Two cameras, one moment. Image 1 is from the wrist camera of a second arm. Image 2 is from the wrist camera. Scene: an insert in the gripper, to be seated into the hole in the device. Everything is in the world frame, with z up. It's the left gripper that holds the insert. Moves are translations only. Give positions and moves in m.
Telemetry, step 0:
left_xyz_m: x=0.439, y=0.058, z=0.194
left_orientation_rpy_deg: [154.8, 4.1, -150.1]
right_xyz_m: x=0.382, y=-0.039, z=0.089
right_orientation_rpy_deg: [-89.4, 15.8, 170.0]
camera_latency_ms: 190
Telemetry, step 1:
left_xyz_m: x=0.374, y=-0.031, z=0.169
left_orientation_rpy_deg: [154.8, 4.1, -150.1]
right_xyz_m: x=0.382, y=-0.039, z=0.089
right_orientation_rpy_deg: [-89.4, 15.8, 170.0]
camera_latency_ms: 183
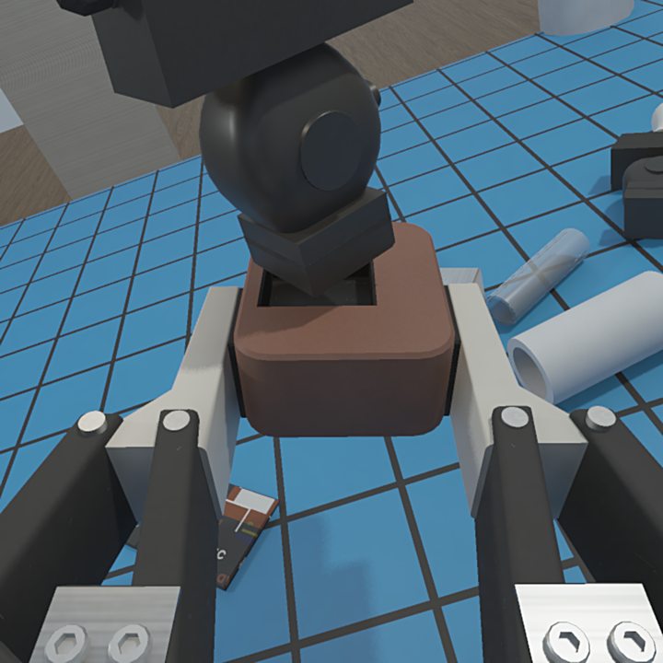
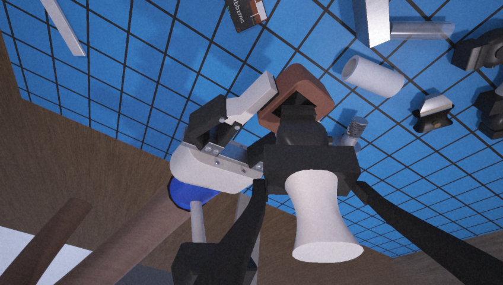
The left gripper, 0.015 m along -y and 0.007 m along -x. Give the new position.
x=0.367, y=-0.046, z=0.169
